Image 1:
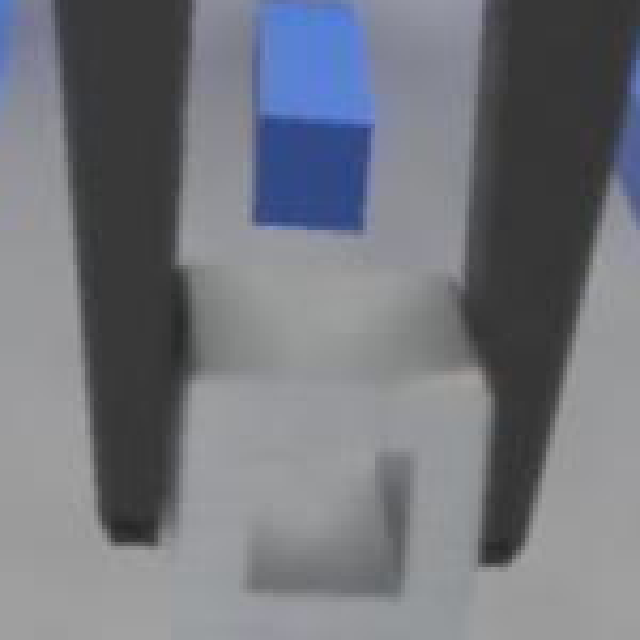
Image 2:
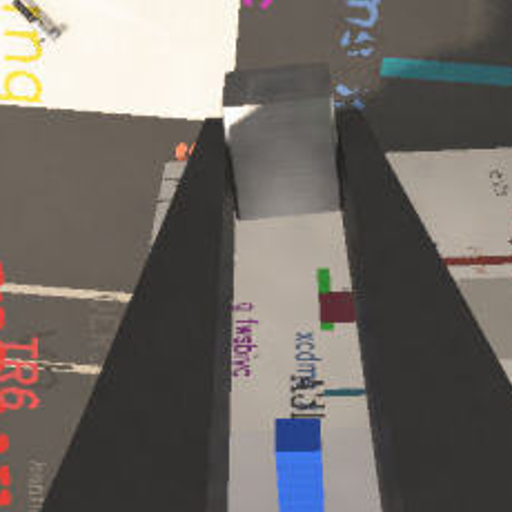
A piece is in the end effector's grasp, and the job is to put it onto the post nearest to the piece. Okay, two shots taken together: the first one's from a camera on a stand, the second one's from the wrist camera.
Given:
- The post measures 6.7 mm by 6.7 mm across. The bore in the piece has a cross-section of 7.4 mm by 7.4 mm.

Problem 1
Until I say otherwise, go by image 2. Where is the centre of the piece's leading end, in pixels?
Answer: (289, 193)

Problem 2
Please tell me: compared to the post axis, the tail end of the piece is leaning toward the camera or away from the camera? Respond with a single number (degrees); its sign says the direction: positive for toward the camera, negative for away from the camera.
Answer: -6

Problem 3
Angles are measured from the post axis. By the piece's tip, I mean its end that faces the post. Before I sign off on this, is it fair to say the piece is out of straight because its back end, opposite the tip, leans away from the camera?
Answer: Yes

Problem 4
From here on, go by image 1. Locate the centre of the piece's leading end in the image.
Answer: (307, 397)

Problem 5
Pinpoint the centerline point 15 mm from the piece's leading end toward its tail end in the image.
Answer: (328, 516)

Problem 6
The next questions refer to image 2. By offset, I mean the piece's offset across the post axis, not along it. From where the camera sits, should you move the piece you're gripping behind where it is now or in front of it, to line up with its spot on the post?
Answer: In front

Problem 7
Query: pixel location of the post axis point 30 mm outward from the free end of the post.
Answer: (288, 267)

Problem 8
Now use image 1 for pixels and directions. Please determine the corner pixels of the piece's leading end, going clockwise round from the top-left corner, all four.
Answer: (177, 259), (457, 272), (435, 531), (160, 520)

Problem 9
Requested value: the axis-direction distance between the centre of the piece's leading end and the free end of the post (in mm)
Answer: 40 mm

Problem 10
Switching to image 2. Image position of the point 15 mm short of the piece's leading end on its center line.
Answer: (277, 89)

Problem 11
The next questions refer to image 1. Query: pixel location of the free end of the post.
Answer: (312, 174)

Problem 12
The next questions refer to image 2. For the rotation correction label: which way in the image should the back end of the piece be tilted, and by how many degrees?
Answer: Right, 3°

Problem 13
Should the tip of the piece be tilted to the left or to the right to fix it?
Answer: The tip should be tilted to the left.

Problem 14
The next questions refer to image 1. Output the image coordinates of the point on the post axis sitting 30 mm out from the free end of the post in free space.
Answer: (320, 295)

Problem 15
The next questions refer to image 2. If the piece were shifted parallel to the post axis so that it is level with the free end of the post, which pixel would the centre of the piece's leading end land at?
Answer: (301, 420)

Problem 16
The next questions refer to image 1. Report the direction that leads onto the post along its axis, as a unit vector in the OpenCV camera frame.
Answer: [-0.01, -0.21, 0.98]

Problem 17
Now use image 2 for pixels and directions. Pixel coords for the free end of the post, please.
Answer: (298, 434)

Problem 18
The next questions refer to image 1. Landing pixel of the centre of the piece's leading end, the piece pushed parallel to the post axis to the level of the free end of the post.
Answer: (298, 220)

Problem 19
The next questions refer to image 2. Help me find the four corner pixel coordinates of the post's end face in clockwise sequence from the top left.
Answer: (275, 419), (320, 418), (321, 451), (275, 452)

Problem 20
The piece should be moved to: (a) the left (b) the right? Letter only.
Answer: a

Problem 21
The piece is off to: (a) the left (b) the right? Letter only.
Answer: b

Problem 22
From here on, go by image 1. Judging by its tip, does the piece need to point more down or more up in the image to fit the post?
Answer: down
